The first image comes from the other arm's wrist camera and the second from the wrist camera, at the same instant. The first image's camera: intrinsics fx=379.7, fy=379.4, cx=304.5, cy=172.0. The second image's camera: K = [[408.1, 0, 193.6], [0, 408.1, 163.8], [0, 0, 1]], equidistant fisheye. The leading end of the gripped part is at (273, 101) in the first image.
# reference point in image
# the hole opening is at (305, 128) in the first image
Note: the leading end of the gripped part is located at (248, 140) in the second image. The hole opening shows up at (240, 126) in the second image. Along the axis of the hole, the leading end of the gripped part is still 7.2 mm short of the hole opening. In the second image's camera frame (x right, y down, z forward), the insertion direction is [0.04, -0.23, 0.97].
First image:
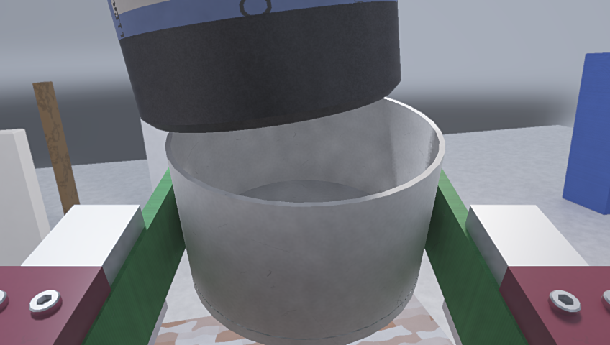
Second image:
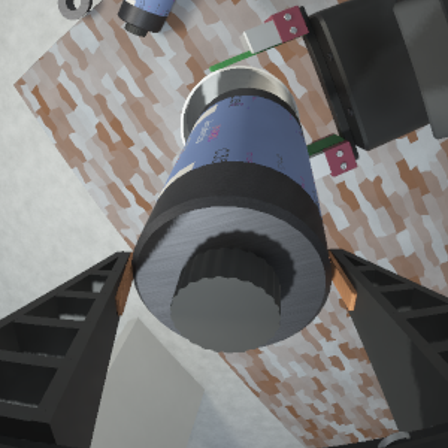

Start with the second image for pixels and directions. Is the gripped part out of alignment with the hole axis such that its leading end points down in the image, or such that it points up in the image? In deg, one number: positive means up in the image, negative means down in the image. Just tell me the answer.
+11
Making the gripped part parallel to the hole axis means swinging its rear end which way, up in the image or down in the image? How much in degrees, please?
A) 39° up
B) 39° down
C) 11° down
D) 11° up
D
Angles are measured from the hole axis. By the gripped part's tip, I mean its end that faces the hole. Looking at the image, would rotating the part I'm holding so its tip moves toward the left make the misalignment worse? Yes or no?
No
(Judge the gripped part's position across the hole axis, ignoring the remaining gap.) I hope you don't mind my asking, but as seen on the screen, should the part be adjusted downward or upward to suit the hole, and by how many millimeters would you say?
Upward, 6.5 mm
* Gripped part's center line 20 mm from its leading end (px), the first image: (259, 11)
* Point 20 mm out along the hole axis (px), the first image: (305, 45)
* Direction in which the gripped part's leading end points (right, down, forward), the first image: [0.13, 0.93, 0.33]
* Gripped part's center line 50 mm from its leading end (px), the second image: (243, 182)
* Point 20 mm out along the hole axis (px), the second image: (243, 131)
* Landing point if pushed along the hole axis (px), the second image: (247, 138)
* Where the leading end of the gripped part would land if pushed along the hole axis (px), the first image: (274, 129)
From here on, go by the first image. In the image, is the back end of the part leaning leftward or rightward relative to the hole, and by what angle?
Leftward, 7°
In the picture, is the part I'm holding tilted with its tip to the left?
No
